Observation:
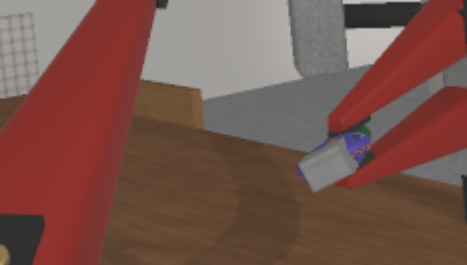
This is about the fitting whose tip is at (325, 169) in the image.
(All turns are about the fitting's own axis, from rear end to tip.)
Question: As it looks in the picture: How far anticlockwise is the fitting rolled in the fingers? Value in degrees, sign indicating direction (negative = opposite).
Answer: 25

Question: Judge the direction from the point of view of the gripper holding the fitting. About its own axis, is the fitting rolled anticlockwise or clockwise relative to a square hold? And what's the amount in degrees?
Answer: Clockwise, 25 deg
